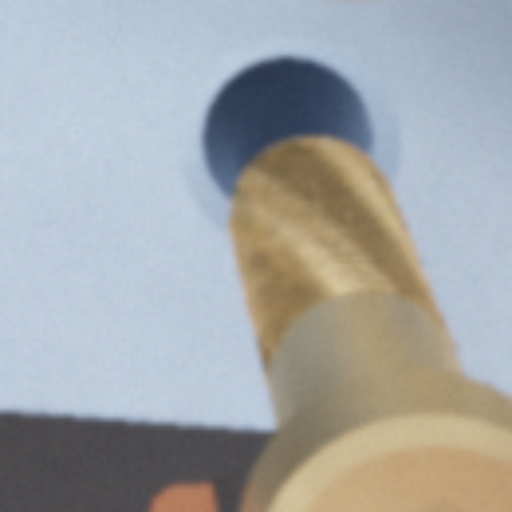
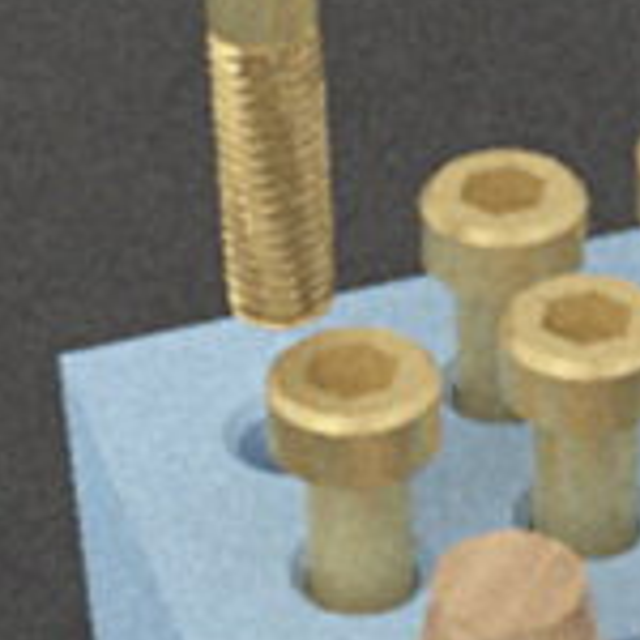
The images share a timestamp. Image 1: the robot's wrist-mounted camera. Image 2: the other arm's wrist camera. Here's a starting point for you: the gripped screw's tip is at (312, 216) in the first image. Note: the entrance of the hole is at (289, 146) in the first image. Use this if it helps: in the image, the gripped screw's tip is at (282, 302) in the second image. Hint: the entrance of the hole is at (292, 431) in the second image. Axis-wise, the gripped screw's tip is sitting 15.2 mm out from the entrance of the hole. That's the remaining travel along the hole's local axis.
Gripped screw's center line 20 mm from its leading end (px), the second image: (270, 119)
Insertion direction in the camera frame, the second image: [0.03, 0.76, 0.65]
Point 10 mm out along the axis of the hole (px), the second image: (286, 347)
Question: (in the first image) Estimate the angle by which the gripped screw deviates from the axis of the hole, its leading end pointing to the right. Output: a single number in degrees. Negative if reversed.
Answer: 0
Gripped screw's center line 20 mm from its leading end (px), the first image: (346, 323)
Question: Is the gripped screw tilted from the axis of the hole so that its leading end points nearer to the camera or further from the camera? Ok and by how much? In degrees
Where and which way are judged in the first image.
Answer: 0°
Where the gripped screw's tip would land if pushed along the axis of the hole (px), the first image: (289, 147)
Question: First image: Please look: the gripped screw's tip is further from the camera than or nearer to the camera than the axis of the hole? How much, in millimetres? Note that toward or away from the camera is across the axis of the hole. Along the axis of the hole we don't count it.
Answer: Further, 0.1 mm
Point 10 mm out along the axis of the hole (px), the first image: (303, 190)
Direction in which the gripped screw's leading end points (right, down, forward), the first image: [0.05, -0.11, 0.99]
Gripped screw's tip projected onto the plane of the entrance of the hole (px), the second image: (291, 431)
